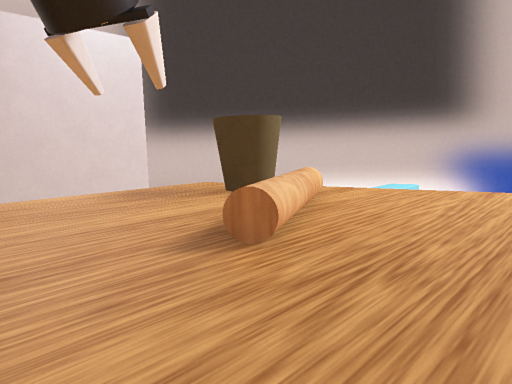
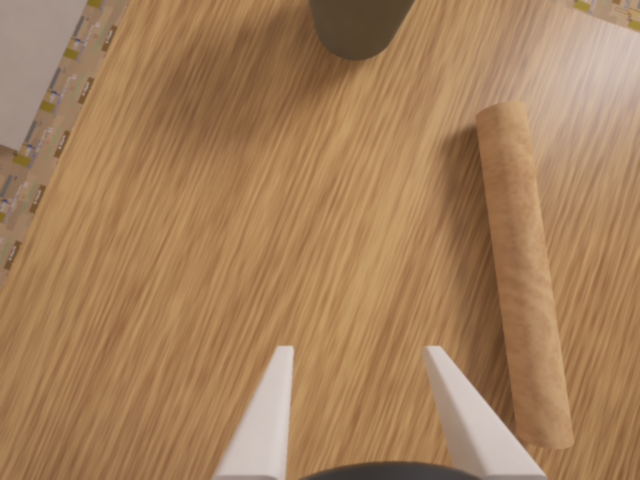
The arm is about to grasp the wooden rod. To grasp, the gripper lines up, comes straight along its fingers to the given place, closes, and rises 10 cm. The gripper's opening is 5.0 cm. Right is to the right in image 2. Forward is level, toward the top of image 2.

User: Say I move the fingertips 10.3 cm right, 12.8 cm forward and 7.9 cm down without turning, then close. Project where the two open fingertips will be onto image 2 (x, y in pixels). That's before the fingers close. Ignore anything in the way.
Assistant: [463, 116] and [540, 116]

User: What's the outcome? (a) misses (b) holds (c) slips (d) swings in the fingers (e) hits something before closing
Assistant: b

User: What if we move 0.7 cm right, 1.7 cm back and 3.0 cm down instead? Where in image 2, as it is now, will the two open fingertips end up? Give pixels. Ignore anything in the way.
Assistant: [312, 370] and [418, 370]

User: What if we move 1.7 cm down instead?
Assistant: [296, 340] and [410, 340]

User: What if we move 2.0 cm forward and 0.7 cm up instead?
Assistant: [292, 300] and [427, 300]

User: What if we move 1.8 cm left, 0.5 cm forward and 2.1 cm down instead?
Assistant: [257, 326] and [368, 326]
